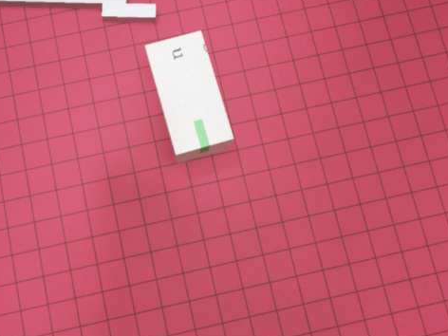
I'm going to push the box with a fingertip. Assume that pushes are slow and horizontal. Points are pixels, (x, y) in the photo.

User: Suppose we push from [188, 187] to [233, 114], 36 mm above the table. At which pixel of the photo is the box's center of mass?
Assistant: [188, 100]

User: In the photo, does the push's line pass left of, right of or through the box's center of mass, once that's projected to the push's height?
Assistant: Right of it

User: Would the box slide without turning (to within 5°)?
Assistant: No.
